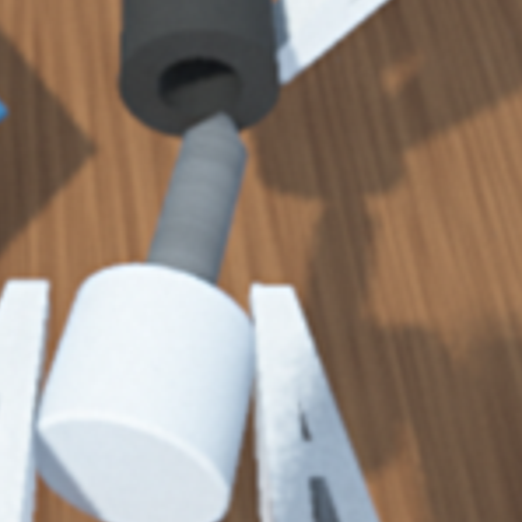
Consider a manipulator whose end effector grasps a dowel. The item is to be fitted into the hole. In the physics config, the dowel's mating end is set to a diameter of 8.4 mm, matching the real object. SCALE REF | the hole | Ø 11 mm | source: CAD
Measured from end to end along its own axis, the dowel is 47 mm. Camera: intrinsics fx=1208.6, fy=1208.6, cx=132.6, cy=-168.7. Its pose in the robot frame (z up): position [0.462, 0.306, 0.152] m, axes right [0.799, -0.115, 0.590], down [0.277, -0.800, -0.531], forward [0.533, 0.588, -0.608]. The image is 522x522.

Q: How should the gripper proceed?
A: Swing the dowel's tail end 14° right and 3° farther from the camera, pivoting on its tip. Move the dowel 2.8 mm left and 4.2 mm closer to the camera. Then slide it straight in.
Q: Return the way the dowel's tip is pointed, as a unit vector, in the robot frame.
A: [0.48, 0.87, -0.04]
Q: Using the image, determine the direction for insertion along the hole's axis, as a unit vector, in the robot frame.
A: [0.28, 0.95, -0.16]
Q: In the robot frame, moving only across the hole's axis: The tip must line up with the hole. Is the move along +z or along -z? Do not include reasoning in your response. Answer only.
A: +z
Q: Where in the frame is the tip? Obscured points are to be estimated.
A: (222, 120)
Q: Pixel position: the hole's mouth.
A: (199, 86)
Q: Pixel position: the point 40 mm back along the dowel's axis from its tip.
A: (143, 411)
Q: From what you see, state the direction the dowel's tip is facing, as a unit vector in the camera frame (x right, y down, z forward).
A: [0.26, -0.54, 0.80]
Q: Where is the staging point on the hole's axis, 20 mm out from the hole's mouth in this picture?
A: (203, 221)
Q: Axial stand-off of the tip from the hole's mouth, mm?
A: 2.0 mm
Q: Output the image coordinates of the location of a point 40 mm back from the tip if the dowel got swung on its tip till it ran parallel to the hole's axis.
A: (238, 432)
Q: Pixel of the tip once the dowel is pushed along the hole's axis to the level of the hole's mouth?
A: (222, 108)
